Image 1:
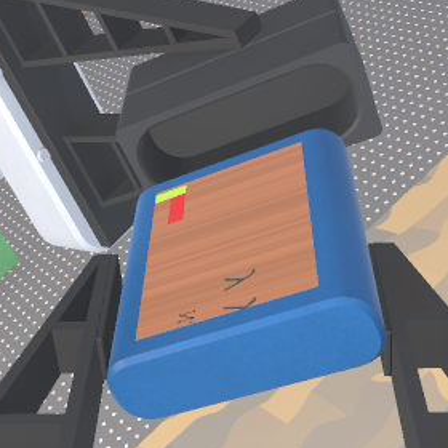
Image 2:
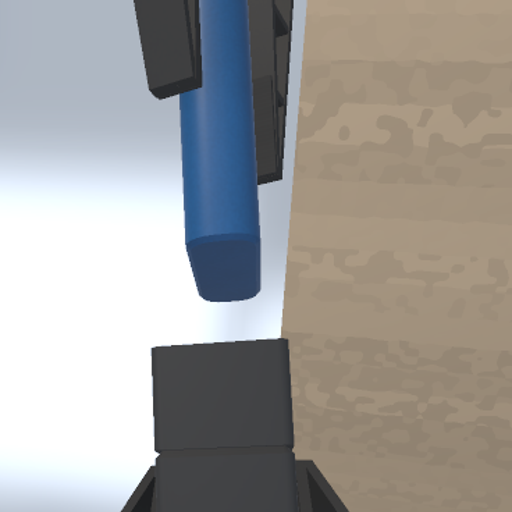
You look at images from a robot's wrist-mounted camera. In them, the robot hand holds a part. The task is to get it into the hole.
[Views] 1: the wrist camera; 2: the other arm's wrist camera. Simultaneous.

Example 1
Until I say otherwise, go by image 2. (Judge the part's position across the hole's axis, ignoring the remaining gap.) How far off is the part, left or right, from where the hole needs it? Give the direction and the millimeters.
1.3 mm right

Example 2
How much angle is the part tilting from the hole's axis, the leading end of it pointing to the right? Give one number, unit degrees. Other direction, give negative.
0.0

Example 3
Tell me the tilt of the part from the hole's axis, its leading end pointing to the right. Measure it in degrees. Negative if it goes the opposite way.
0.0

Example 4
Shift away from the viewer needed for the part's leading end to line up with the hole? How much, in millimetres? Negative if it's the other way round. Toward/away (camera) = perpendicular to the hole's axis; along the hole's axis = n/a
2.0

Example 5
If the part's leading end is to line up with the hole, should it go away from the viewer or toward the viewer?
Away

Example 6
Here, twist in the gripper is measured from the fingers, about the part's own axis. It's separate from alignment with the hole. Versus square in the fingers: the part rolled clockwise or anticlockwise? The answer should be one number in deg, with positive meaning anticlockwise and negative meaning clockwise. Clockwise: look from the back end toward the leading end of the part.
18.7

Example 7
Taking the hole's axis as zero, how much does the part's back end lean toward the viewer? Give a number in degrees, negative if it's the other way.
0.1

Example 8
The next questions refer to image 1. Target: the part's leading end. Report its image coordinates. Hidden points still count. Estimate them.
(240, 184)

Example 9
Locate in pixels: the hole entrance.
(245, 132)

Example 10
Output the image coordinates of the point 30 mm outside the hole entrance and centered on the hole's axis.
(246, 197)

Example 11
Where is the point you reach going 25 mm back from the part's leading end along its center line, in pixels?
(240, 247)

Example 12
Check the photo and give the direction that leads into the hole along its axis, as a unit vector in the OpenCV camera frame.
[0.16, -0.51, 0.85]

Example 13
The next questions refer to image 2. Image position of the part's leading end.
(226, 275)

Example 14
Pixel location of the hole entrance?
(224, 370)

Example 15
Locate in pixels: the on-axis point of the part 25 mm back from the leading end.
(221, 167)

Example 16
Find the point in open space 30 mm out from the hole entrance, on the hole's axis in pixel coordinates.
(218, 238)

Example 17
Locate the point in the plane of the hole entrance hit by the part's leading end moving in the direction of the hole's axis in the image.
(231, 368)

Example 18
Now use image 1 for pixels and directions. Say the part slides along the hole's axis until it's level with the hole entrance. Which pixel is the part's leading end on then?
(239, 140)
